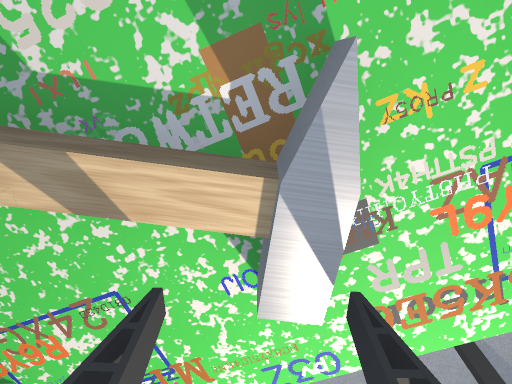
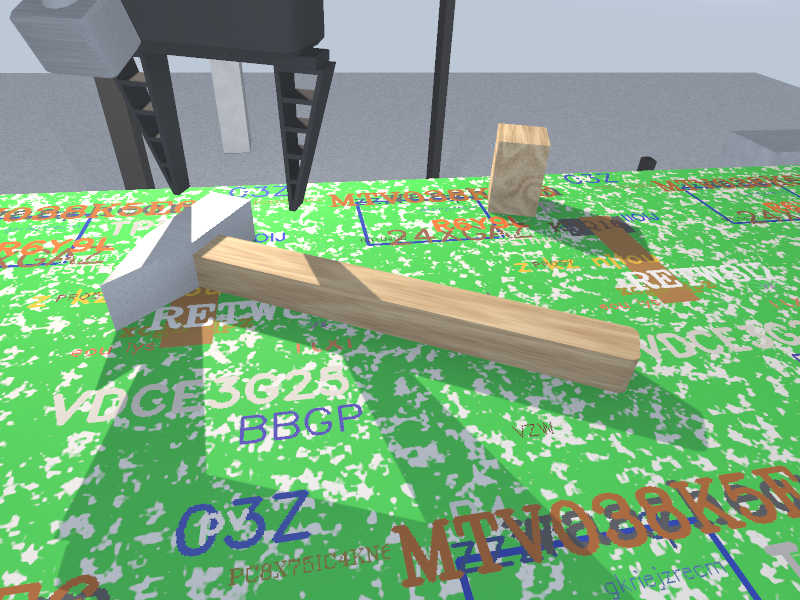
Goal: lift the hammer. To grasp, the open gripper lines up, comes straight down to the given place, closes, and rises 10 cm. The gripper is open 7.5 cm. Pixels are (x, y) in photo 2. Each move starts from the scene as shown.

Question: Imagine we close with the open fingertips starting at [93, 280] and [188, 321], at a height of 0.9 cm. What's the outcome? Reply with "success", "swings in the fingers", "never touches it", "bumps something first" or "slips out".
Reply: swings in the fingers

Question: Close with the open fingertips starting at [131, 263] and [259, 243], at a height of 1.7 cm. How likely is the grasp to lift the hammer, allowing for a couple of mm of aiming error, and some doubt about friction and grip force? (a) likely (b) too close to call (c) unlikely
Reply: b
